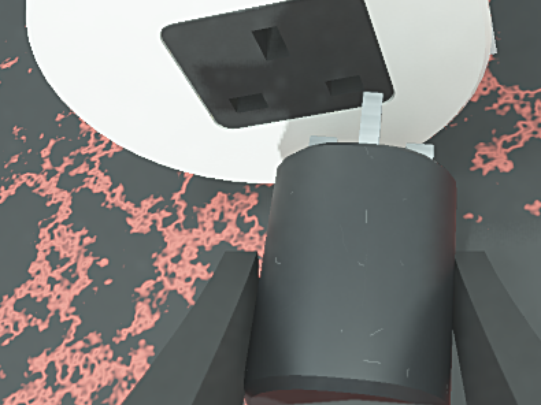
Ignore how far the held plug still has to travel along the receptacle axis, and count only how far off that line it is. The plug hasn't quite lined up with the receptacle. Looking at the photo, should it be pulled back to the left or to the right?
It should be pulled back to the left.

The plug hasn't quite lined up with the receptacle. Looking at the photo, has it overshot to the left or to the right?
It has overshot to the right.

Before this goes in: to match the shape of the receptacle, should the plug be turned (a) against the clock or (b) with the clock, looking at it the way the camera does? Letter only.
a

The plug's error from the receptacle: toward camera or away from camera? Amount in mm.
Away from camera, 13 mm.

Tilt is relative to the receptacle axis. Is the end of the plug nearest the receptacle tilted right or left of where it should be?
right

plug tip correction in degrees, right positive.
-7

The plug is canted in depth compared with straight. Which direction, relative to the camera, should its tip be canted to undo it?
Away from the camera
